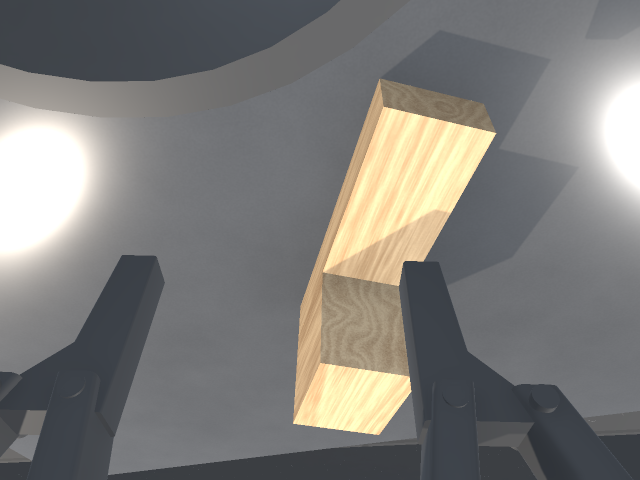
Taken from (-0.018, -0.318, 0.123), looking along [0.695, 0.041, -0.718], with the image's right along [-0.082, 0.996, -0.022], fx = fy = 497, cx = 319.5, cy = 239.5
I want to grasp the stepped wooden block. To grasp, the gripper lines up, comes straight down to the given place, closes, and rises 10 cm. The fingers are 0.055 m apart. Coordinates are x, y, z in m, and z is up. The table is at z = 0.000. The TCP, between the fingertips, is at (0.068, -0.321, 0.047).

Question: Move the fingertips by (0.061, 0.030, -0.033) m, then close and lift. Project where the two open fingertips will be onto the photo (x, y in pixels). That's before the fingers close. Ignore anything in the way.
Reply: (289, 322) and (440, 326)

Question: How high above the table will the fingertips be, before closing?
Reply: 0.014 m

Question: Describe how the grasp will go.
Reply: It's held firmly, and lifts cleanly.

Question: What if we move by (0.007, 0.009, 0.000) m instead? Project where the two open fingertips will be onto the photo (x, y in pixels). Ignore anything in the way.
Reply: (202, 292) and (431, 297)

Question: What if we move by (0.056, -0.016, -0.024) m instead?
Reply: (153, 323) and (314, 326)

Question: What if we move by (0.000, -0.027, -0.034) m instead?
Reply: (92, 171) and (291, 175)

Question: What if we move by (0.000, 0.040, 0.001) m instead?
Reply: (333, 284) and (571, 289)

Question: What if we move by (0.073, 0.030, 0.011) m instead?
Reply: (280, 455) and (453, 460)

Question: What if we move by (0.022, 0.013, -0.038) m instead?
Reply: (243, 231) and (418, 235)
